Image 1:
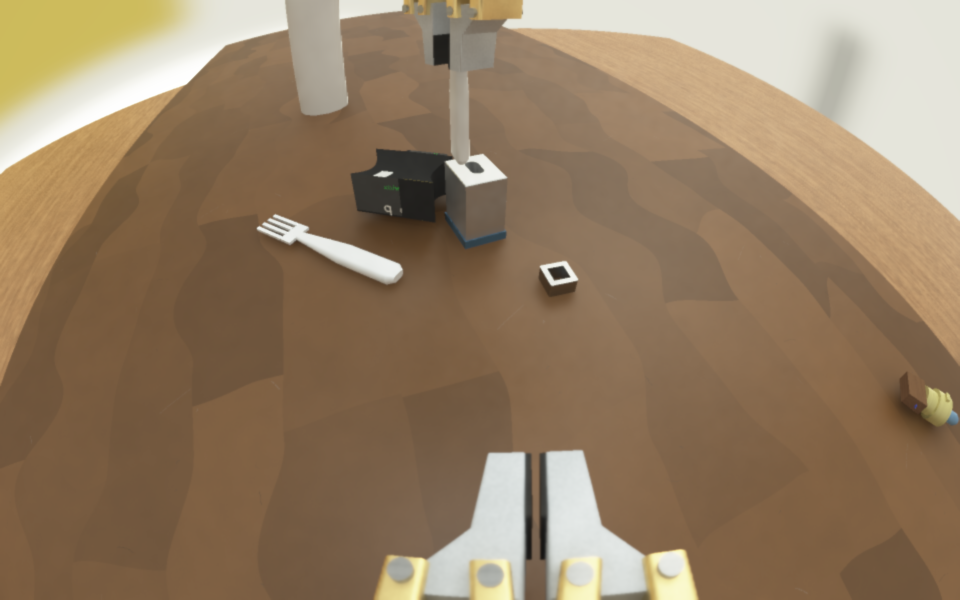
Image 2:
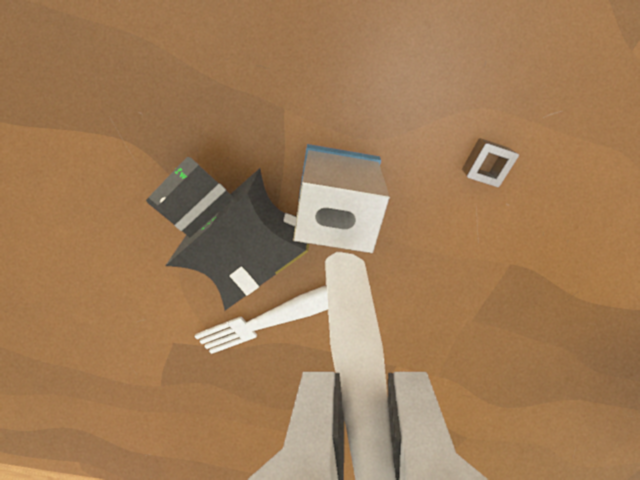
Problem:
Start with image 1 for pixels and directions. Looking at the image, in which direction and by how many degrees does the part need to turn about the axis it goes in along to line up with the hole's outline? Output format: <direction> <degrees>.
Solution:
counterclockwise 3
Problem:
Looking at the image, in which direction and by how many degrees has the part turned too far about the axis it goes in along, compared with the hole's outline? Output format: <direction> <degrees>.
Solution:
clockwise 3
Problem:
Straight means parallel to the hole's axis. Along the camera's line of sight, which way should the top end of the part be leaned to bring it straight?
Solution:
Away from the camera
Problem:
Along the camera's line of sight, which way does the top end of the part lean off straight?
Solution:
Toward the camera
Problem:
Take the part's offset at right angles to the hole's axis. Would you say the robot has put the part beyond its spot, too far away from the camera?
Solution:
No
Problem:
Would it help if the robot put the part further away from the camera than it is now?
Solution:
Yes
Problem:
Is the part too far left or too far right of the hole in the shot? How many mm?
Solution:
Left, 8.3 mm
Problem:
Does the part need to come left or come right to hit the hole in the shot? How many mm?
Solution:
Right, 8.3 mm
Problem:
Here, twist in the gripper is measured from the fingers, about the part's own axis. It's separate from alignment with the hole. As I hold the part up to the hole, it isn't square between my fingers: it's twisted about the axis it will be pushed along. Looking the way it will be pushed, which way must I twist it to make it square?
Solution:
Counterclockwise
